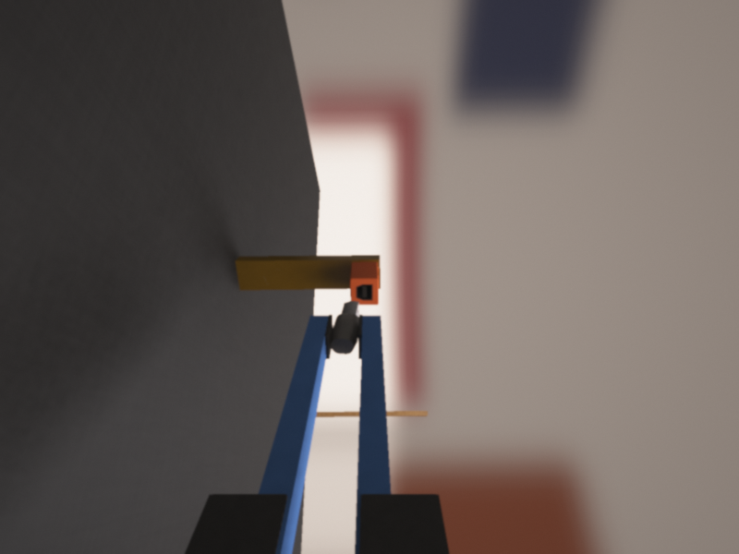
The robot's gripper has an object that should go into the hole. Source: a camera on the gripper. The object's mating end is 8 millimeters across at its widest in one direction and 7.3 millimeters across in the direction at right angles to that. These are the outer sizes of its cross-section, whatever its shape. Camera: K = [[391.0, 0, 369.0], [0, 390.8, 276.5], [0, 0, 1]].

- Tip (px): x=351, y=307
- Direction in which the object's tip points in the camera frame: [0.09, -0.47, 0.88]
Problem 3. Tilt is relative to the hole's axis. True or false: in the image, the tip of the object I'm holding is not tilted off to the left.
True
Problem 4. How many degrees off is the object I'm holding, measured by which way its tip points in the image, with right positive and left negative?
5°
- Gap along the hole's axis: 17.0 mm
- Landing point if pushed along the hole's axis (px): x=353, y=292
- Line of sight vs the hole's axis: 26°
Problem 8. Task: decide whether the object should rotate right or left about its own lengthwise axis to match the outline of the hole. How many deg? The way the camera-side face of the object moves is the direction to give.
1° left
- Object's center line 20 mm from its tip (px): x=345, y=331
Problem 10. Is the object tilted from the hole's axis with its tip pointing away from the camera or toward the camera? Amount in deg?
5° toward
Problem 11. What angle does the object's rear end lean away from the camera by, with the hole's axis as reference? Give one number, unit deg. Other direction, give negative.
5
